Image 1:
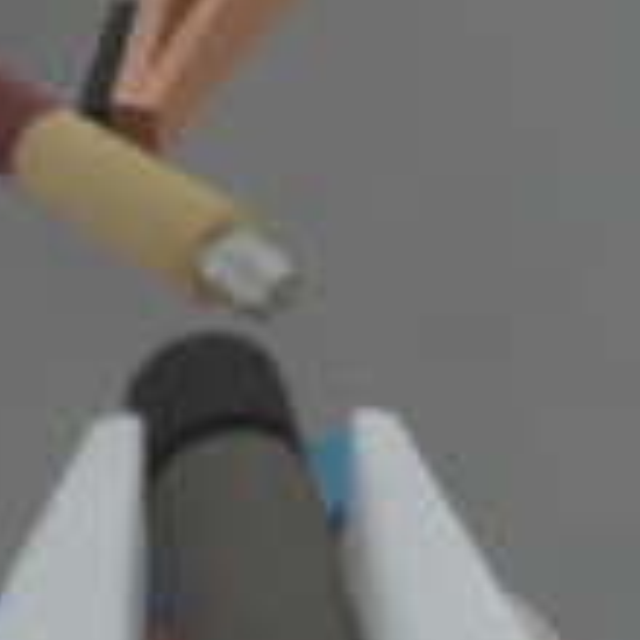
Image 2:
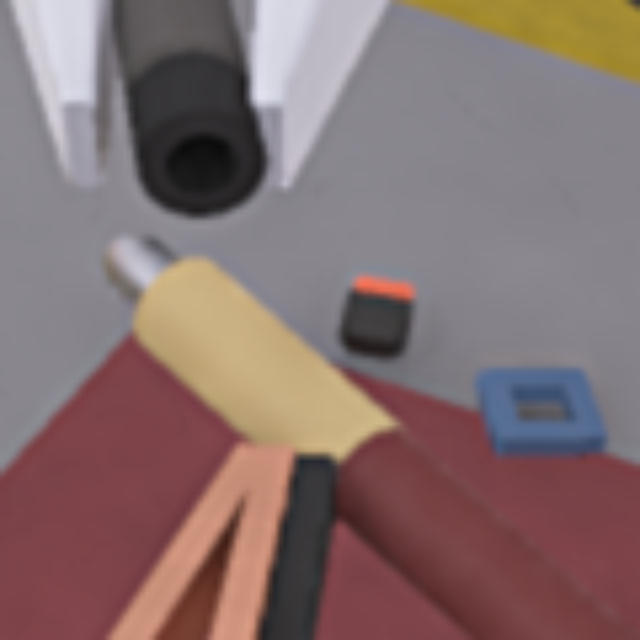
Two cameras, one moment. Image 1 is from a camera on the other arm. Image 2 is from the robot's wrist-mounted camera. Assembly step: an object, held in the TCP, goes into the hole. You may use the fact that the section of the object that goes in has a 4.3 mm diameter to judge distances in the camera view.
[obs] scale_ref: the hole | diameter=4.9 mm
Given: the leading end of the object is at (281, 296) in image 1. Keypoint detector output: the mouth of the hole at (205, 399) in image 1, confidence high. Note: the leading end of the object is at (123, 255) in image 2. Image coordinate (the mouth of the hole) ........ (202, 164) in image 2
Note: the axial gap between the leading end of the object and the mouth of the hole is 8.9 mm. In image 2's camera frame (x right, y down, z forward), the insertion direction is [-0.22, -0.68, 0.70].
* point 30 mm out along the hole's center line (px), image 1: (138, 132)
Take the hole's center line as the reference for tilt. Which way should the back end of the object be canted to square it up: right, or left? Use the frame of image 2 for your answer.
It should be canted left.
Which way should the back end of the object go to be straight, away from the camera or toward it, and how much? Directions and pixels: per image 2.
Toward the camera, 5.0 degrees.
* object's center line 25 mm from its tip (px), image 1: (48, 151)
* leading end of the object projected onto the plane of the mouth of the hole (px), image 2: (111, 174)
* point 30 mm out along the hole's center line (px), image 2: (263, 469)
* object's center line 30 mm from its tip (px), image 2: (431, 528)
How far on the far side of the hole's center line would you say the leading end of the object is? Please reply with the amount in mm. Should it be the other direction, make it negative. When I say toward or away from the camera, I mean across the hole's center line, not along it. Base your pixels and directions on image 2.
-0.3
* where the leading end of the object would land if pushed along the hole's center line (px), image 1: (312, 387)
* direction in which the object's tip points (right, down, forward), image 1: [0.63, 0.26, -0.73]
